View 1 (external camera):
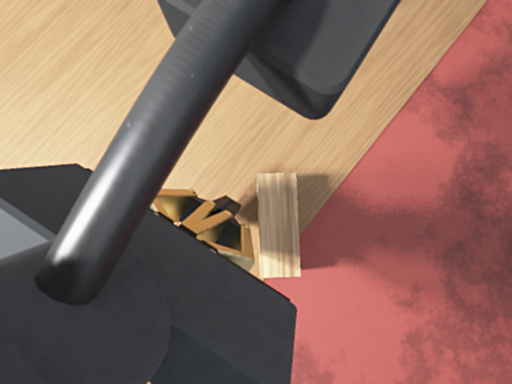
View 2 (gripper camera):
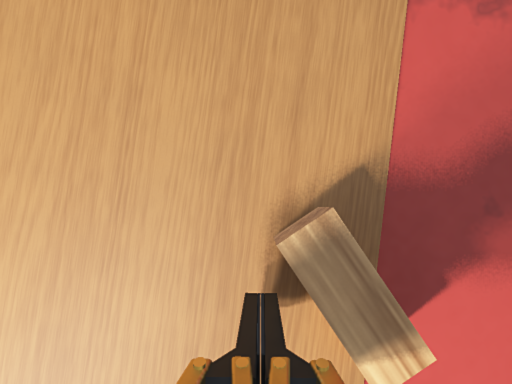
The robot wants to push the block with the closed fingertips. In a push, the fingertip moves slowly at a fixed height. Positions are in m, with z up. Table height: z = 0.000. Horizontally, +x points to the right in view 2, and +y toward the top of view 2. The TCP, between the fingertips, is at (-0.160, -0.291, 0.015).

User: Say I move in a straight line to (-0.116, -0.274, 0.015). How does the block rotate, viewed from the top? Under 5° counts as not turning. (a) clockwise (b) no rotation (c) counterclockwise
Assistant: a

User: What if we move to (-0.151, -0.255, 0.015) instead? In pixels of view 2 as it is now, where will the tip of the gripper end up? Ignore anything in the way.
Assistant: (278, 237)

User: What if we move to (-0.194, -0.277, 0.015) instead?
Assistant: (193, 281)

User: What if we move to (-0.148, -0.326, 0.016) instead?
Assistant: (285, 382)

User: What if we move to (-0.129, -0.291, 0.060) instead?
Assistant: (347, 349)
